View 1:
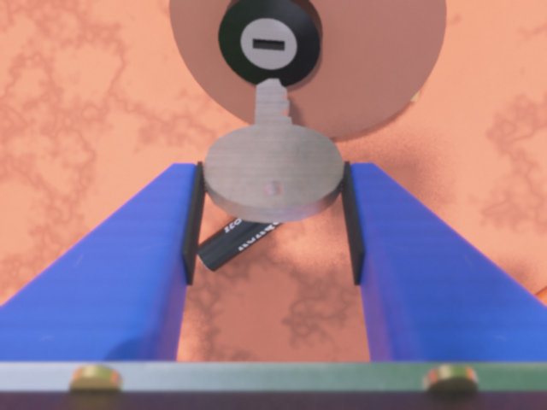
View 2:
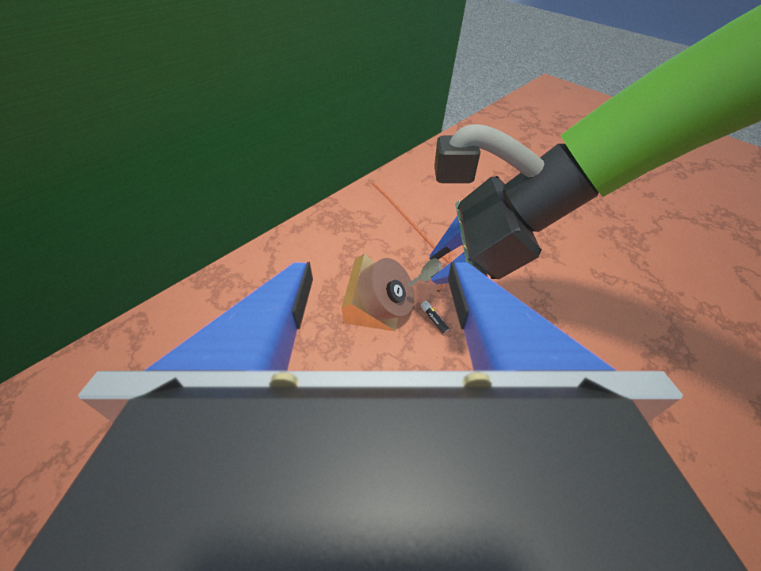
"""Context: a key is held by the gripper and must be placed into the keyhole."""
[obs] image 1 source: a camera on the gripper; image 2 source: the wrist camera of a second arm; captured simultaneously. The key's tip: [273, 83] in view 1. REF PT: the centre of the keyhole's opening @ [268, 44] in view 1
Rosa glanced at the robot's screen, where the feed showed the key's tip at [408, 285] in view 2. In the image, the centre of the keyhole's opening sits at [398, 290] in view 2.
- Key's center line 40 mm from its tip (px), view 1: [273, 197]
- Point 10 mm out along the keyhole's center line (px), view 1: [261, 67]
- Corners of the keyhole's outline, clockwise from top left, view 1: [252, 38], [284, 40], [284, 51], [252, 48]
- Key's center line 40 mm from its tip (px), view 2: [436, 266]
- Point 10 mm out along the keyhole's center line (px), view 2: [405, 287]
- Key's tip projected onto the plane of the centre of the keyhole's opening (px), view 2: [399, 289]
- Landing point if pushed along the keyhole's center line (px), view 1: [281, 54]

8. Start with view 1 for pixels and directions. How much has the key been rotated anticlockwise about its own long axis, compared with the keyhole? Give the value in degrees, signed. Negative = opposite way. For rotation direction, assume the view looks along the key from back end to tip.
0

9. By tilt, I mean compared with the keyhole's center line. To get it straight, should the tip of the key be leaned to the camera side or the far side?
Lean it 8° to the camera side.

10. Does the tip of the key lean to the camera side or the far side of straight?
It leans to the far side, by 8°.

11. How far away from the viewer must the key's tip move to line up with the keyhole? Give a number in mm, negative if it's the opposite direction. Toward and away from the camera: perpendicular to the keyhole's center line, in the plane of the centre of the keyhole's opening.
-1.4

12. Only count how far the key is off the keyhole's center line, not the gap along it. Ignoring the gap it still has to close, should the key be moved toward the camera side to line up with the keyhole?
Yes

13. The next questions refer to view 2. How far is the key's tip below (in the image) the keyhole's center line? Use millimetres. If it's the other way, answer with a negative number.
-0.6

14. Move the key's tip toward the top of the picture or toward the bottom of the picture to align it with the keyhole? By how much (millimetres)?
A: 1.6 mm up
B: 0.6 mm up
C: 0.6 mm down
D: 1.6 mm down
C
